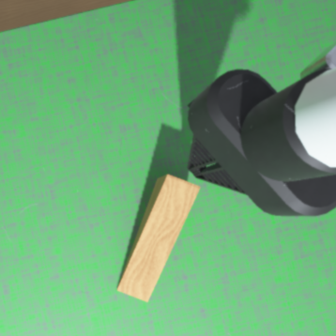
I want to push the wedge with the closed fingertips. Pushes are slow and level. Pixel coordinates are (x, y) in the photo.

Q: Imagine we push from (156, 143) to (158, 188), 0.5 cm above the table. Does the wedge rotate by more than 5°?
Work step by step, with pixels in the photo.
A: In the photo, it goes mostly down.
The center of mass is at (161, 223).
The push's line passes through the center of mass.
Pushing down, through the center of mass, slides it with almost no turn.
Answer: No
